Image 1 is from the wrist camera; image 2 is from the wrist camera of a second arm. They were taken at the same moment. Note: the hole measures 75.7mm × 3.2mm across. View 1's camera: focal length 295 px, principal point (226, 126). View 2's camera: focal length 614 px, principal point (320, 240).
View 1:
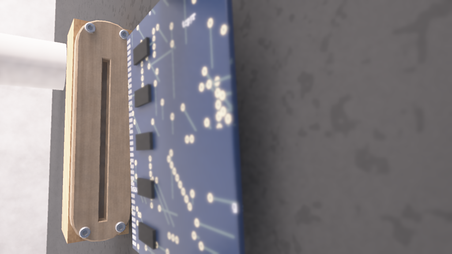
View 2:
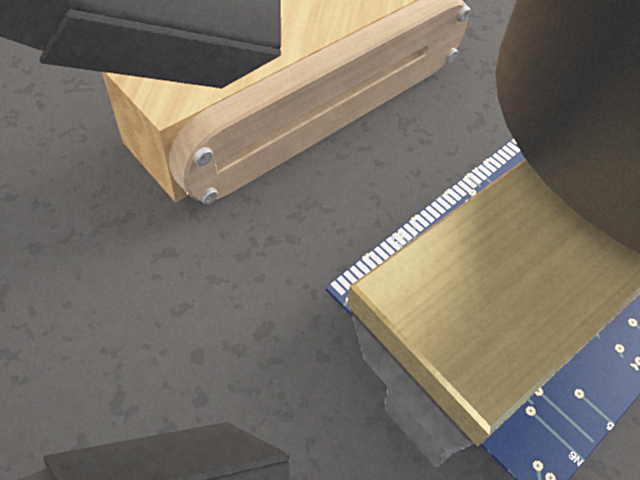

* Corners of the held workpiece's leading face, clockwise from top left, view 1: (126, 42), (131, 42), (137, 242), (132, 243)
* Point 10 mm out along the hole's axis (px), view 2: (355, 125)
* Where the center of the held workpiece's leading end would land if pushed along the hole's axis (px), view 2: (327, 108)
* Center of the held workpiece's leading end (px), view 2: (434, 201)
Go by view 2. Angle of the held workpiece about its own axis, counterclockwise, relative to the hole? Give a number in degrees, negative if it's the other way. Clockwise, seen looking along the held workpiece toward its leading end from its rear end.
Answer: 2
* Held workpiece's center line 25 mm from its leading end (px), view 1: (158, 136)
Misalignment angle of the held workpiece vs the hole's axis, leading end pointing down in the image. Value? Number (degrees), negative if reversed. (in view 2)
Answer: 1
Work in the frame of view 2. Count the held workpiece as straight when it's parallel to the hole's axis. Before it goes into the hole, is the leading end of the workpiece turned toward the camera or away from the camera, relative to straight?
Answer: toward
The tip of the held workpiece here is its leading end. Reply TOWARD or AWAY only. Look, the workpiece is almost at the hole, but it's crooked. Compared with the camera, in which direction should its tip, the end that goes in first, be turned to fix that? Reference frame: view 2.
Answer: AWAY
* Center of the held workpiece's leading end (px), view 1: (131, 140)
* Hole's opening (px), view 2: (331, 104)
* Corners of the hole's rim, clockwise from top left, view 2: (217, 164), (427, 46), (424, 55), (218, 172)
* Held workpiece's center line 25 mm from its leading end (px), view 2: (512, 267)
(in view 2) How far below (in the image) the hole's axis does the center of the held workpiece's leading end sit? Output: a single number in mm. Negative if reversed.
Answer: 1
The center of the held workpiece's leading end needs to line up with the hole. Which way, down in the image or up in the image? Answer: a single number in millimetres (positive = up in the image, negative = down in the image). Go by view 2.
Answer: 1
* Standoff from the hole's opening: 41 mm
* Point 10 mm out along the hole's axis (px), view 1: (109, 138)
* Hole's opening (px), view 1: (104, 138)
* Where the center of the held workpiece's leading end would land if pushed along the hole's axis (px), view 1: (106, 141)
